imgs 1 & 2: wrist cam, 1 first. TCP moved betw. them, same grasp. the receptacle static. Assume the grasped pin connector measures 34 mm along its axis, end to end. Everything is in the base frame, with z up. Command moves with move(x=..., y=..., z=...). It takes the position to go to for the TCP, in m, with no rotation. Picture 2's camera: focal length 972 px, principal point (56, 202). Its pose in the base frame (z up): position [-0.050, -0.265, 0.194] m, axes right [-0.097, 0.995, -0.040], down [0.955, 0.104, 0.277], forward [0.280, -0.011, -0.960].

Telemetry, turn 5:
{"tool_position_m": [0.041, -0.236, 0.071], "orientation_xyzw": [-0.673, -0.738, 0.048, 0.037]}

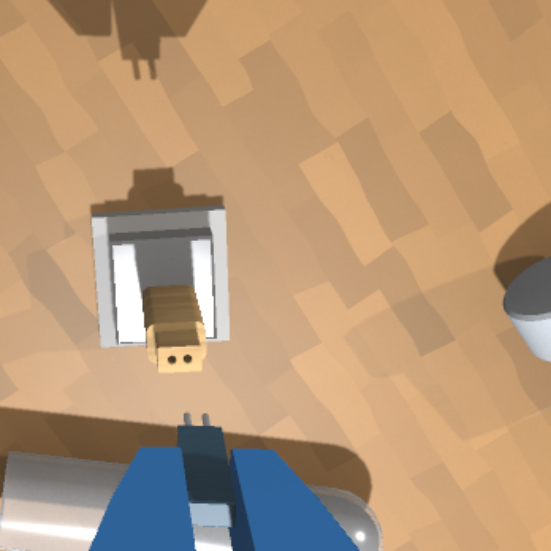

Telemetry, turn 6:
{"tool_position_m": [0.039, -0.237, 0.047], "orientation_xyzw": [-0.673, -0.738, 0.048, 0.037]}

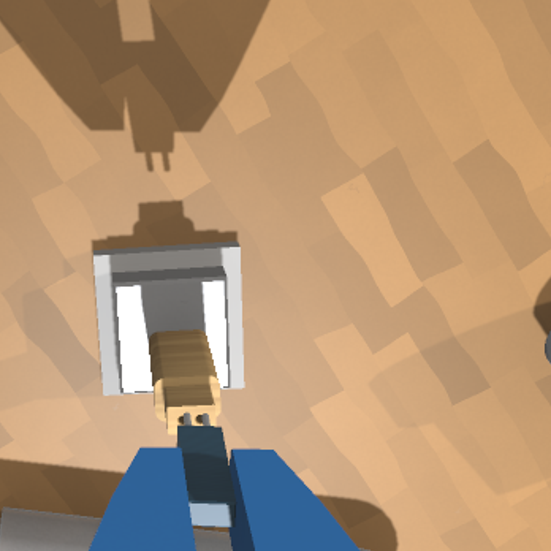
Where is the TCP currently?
[0.039, -0.237, 0.047]
